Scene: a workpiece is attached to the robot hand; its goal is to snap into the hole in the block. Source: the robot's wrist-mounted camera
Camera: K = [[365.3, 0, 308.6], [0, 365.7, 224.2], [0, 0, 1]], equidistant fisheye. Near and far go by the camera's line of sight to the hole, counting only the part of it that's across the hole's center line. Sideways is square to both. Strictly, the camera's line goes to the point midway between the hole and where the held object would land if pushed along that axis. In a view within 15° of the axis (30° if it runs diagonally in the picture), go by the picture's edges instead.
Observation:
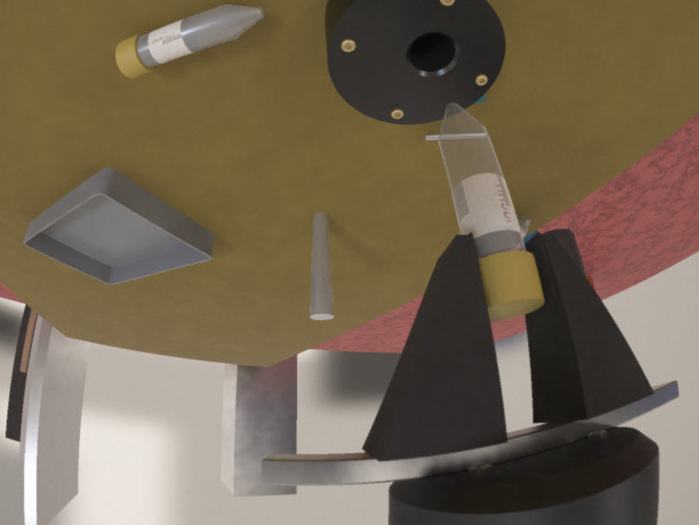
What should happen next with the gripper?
It's lined up and straight, so slide it straight in.
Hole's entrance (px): [433, 55]
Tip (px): [451, 106]
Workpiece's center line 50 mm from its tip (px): [488, 224]
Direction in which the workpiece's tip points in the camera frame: [0.00, -0.87, 0.49]
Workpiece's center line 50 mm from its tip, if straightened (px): [488, 224]
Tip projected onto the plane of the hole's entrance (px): [432, 56]
